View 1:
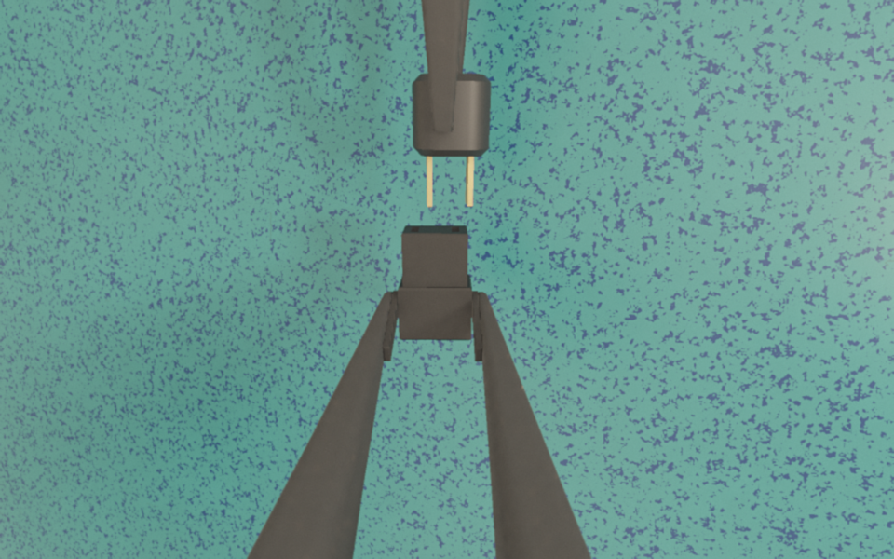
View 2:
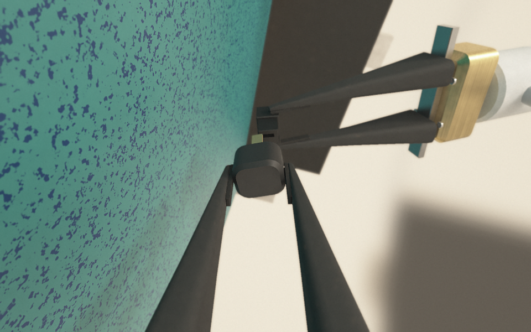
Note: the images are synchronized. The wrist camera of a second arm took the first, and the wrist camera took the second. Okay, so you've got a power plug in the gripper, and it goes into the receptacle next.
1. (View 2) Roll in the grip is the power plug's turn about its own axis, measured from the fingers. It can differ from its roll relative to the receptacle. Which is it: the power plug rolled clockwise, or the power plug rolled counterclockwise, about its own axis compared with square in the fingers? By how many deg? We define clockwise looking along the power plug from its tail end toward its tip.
9° counterclockwise
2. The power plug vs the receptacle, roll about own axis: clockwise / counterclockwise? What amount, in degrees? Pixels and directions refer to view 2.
6° counterclockwise
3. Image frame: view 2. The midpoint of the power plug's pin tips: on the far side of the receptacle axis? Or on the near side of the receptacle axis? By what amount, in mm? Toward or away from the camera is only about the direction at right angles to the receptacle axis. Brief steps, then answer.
View 2: tip at (259, 144), receptacle at (269, 144)
View 1: tip at (449, 205), receptacle at (435, 229)
Let g be the gap along the axis, d the offset away from view 2's camera, and s the offset to the right in view 2
s ≈ -6.1 mm
In view 2 it looks -0.2 mm out along the axis: 0.5 g + 0.86 d + 0.03 s = -0.2
In view 1 it looks 7.6 mm out along the axis: 0.98 g + 0.02 d - 0.22 s = 7.6
Solving: g = 6.5 mm, d = -3.8 mm
=> 3.8 mm to the near side
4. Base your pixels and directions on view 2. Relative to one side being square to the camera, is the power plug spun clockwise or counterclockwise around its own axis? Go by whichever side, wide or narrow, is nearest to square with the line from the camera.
counterclockwise
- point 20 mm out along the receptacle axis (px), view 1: (434, 164)
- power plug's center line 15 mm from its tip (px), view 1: (449, 157)
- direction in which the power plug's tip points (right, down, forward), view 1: [-0.01, 0.95, 0.32]
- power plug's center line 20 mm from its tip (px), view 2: (259, 162)
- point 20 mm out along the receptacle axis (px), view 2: (269, 161)
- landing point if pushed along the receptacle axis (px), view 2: (259, 139)
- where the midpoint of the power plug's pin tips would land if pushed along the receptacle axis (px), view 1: (449, 225)
